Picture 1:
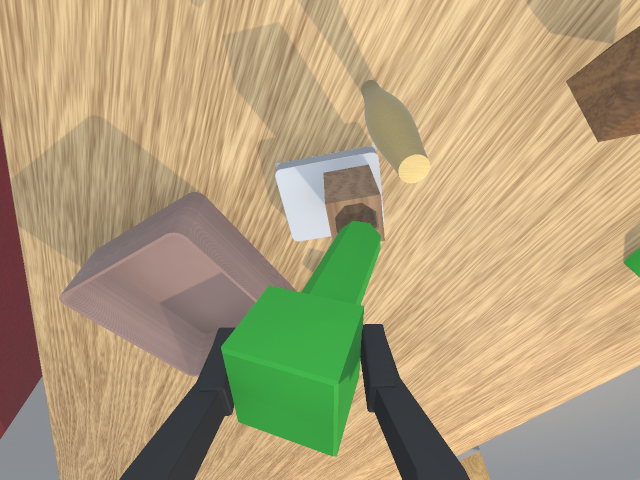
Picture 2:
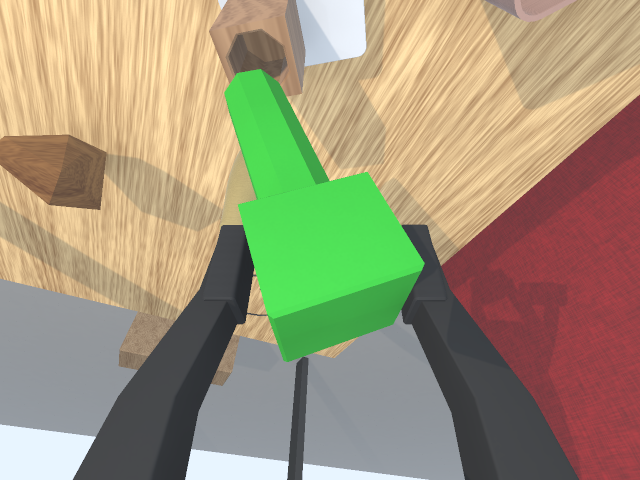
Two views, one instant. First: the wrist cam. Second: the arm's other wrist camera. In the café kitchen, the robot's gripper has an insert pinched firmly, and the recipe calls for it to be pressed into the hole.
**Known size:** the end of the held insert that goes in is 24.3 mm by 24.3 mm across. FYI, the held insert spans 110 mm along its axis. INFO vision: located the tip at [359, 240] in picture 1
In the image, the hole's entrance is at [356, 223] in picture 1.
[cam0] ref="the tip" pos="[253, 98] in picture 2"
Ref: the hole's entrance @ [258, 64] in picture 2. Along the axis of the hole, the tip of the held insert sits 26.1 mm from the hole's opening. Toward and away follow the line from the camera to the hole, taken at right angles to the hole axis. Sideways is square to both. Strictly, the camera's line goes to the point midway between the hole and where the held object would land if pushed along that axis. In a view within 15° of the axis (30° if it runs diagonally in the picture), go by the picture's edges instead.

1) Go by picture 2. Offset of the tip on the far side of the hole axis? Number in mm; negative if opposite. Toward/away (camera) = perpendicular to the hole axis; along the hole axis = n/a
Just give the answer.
2.9
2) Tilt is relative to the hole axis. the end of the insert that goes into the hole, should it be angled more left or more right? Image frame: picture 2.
right
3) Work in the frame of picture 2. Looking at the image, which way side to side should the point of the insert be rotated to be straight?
Right
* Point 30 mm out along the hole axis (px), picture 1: [361, 248]
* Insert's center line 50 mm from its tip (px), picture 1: [335, 290]
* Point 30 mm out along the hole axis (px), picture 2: [250, 95]
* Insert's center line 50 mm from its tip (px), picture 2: [284, 172]
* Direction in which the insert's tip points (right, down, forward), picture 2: [-0.33, -0.77, 0.54]
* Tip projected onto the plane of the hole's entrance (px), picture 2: [261, 71]
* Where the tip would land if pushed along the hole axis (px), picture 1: [355, 218]
